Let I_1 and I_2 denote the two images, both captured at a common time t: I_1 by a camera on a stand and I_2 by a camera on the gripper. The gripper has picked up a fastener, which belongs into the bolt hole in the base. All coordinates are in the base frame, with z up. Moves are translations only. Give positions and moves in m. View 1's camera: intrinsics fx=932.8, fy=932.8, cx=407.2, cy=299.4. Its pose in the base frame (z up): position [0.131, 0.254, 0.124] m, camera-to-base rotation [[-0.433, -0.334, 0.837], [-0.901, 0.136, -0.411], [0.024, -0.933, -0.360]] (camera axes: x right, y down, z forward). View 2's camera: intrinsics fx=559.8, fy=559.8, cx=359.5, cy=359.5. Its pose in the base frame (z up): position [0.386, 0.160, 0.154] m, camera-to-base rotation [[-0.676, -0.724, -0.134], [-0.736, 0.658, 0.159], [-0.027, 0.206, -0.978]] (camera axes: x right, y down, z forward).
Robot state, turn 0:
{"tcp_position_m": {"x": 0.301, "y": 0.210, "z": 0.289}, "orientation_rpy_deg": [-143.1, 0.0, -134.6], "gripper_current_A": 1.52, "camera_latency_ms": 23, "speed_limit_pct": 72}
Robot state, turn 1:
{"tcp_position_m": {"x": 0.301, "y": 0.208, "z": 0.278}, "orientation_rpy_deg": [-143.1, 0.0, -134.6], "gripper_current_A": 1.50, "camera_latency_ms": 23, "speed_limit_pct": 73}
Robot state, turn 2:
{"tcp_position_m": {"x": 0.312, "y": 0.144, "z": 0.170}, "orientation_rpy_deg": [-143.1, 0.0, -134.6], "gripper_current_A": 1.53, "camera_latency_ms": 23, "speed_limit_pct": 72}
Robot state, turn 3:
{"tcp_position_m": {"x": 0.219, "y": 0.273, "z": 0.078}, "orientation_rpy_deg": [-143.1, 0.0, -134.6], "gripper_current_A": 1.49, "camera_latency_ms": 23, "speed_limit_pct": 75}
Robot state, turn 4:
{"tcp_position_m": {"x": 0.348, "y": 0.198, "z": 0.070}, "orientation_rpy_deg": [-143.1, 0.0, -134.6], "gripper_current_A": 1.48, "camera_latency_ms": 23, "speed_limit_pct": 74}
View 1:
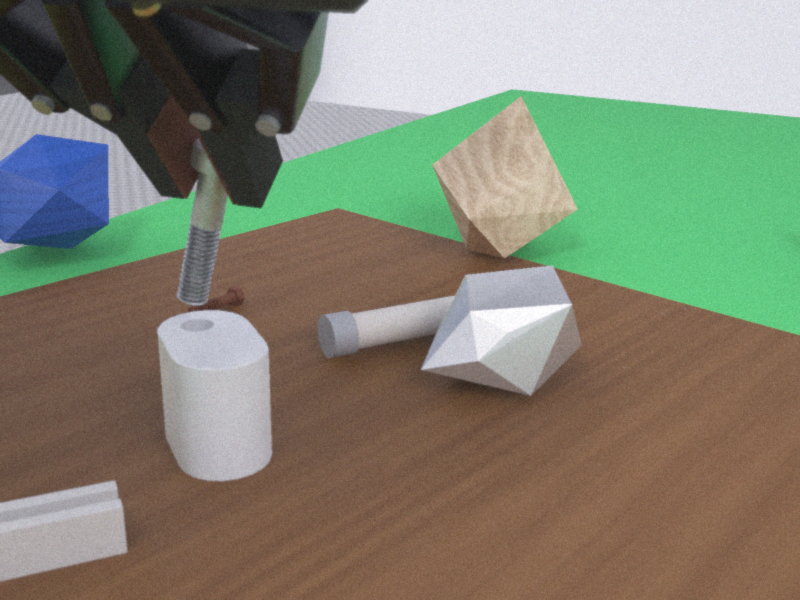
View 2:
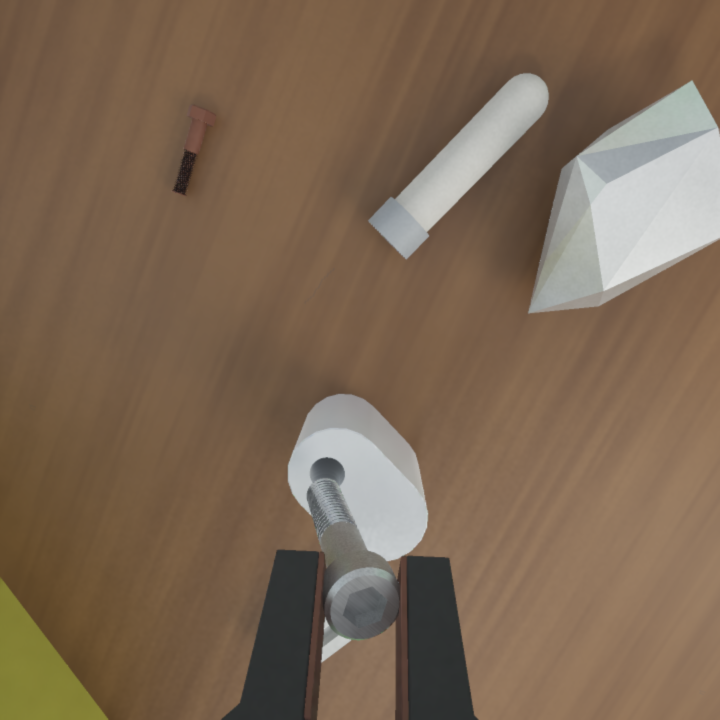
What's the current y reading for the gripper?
0.198

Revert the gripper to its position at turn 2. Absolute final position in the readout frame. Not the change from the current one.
{"x": 0.312, "y": 0.144, "z": 0.170}

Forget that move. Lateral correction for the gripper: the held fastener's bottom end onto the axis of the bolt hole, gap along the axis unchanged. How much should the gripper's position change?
{"x": 0.001, "y": -0.001, "z": 0.000}
